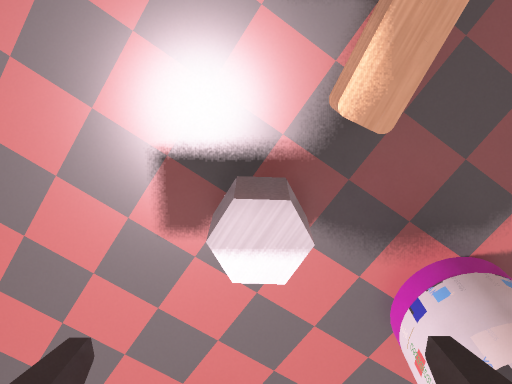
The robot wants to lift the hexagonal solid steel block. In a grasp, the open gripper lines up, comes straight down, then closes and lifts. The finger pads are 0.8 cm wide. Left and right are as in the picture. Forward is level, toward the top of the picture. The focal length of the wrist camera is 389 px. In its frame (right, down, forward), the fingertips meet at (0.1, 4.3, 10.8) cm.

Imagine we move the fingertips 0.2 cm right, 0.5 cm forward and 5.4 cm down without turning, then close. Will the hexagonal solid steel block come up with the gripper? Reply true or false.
false

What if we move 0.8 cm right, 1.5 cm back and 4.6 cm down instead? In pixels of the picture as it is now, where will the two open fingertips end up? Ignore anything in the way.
(163, 293) and (394, 291)
